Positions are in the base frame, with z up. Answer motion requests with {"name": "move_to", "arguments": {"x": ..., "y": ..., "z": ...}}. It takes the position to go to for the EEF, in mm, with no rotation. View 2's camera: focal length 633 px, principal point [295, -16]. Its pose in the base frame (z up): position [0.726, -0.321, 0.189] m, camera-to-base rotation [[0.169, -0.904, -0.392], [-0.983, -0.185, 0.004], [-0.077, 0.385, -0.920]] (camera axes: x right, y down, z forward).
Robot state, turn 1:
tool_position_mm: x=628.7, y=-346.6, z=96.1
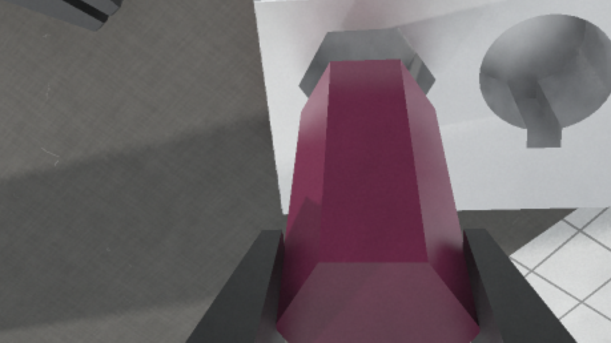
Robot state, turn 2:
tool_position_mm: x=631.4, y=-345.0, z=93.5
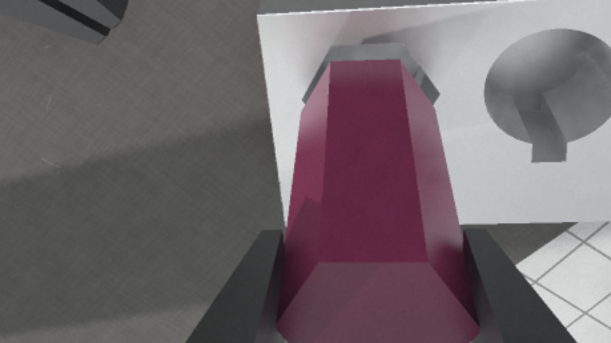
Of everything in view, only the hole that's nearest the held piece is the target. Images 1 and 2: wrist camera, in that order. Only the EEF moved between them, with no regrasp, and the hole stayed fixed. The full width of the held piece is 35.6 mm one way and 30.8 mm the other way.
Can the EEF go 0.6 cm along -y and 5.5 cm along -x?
{"name": "move_to", "arguments": {"x": 576.4, "y": -351.0, "z": 93.5}}

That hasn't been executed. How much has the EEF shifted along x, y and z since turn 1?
x=2.7, y=1.6, z=-2.6
